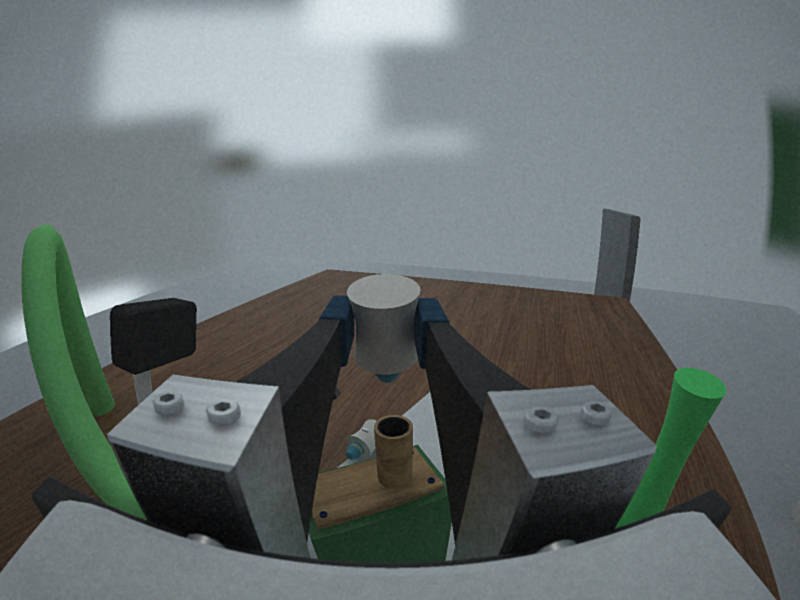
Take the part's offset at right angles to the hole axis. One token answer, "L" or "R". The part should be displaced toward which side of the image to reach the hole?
R
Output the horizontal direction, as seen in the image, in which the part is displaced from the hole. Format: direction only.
left
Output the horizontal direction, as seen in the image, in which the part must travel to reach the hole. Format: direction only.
right
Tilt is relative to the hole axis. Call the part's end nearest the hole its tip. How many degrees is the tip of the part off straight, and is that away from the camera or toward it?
11°, away from the camera
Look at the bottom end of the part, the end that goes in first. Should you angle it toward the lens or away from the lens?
toward
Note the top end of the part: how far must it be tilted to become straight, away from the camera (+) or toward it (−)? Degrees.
11°
